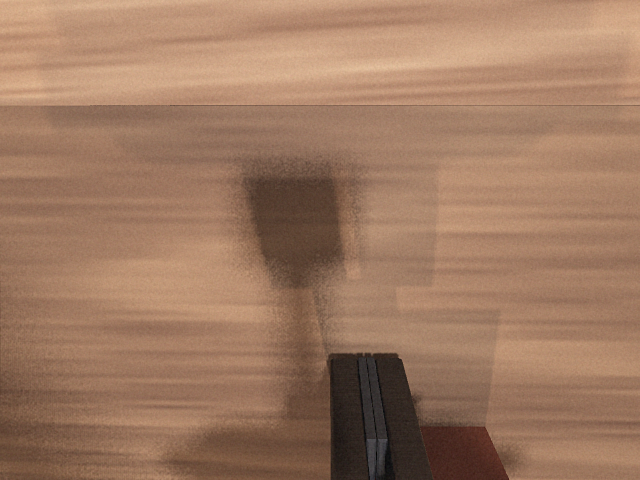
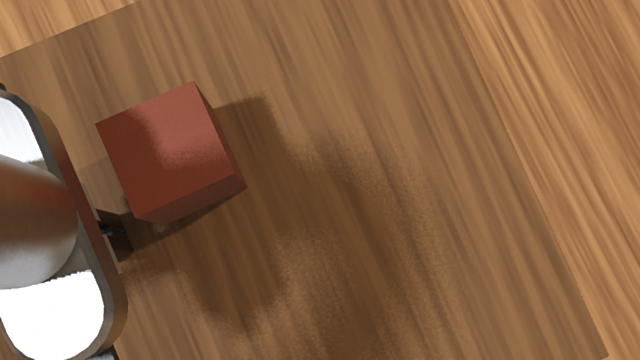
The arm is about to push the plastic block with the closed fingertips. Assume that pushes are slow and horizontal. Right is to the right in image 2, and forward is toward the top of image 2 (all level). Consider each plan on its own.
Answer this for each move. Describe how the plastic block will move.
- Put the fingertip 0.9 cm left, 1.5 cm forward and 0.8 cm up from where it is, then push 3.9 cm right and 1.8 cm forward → It slides along with almost no turn.
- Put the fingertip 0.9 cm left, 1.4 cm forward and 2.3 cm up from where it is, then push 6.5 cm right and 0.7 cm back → It slides, and turns counterclockwise by about 45° (seen from above).
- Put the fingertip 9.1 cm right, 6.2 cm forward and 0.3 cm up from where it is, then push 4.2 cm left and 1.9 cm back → It slides along with almost no turn.
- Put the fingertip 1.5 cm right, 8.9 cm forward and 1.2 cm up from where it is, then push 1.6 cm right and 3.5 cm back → It slides along with almost no turn.
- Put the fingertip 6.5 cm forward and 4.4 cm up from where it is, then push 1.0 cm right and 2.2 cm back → It slides, and turns counterclockwise by about 20° (seen from above).
